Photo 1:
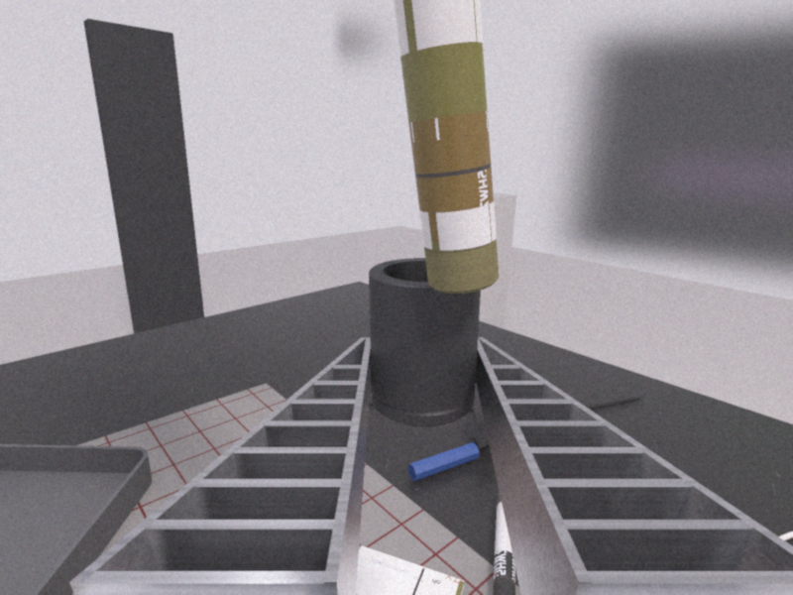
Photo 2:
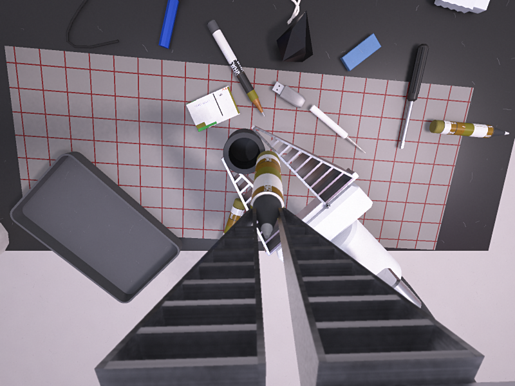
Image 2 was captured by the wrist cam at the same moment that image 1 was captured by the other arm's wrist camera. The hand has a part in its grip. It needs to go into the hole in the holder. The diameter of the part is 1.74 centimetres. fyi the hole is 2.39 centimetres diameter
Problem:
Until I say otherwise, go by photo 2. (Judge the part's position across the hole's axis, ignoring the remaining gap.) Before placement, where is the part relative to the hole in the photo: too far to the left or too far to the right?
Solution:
It's too far to the right.
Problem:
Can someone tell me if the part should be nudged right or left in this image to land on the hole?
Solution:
It should be nudged left.
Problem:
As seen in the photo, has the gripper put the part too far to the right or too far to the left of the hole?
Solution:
It has put it too far to the right.
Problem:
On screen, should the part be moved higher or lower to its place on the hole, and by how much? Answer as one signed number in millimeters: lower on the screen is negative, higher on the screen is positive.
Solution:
+5.8 mm
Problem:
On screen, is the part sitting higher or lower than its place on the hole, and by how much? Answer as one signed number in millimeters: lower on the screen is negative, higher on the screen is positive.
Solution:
-5.8 mm
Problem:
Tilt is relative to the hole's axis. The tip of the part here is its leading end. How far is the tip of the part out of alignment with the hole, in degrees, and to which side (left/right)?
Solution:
4 degrees, right
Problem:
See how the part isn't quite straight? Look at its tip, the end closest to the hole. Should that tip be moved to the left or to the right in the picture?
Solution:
Left
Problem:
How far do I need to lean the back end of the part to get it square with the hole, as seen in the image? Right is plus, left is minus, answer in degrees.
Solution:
4°
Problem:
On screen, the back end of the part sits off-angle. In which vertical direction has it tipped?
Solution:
Down
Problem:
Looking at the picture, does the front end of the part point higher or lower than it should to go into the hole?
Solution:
higher
